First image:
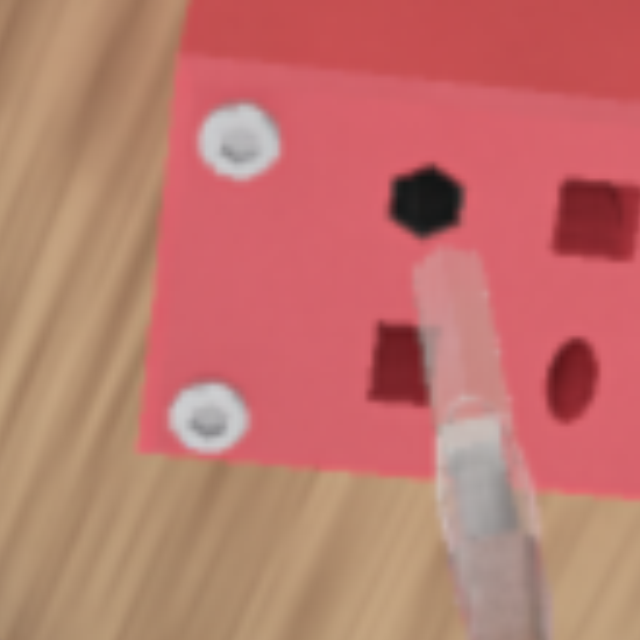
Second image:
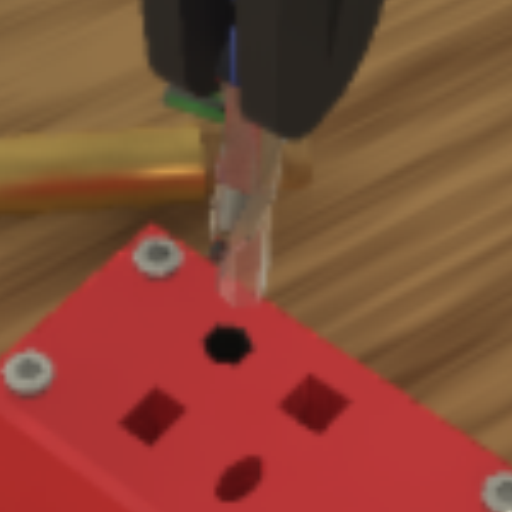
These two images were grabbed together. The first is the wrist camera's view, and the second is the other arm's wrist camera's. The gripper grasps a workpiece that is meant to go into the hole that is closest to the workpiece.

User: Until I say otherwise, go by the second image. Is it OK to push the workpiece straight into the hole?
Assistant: Not yet. Swing the workpiece's rear end 11° further from the camera, pivoting on its tip. Twist it 18° clockwise, as seen from its rear end. Move the workpiece 1.1 mm to the left and 0.5 mm further from the camera. Then guide it straight in.
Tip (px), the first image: (449, 276)
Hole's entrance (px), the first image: (426, 202)
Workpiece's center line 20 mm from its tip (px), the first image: (482, 472)
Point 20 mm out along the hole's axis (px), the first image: (436, 331)
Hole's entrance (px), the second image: (227, 344)
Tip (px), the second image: (242, 288)
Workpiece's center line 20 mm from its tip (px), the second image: (246, 204)
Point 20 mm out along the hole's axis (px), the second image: (237, 242)
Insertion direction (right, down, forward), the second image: [-0.06, 0.58, 0.81]
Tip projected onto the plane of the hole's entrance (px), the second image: (236, 348)
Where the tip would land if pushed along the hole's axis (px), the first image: (442, 201)
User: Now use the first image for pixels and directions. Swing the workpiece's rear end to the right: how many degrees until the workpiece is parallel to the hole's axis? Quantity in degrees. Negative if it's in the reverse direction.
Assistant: -3
